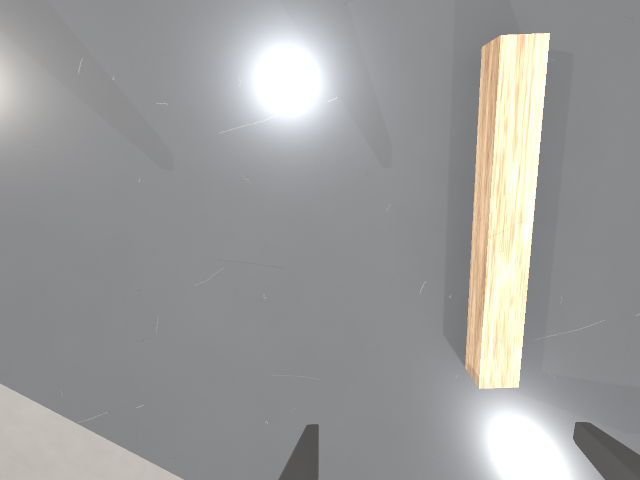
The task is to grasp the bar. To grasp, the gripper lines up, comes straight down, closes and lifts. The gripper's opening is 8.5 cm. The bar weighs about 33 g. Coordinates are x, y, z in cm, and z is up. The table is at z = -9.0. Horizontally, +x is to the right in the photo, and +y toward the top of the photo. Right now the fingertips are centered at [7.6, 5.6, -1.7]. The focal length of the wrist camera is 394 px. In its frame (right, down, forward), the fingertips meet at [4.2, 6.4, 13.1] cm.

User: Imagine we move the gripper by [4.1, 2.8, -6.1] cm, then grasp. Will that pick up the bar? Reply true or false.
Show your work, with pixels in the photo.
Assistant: Open fingertips: [406, 288] and [588, 286]
Their height above the table: 1.1 cm
Way in: clear.
The fingers overlap it by 0.7 cm from their tips.
Width at the pads: 1.8 cm
Once gripped, the pads press on it head-on.
Weight: about 33 g
Center of mass: [501, 225], 2.9 cm horizontally from the middle of where it's gripped
The pads can hold that.
Answer: true

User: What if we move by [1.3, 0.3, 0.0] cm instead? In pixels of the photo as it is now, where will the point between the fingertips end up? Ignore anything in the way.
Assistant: [487, 424]

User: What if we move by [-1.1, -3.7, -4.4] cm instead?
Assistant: [387, 432]

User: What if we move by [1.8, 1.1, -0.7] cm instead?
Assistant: [495, 389]

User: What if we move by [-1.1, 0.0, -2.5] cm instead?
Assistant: [397, 387]

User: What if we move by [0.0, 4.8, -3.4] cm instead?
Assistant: [428, 264]

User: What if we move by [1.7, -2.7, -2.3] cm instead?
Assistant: [467, 449]
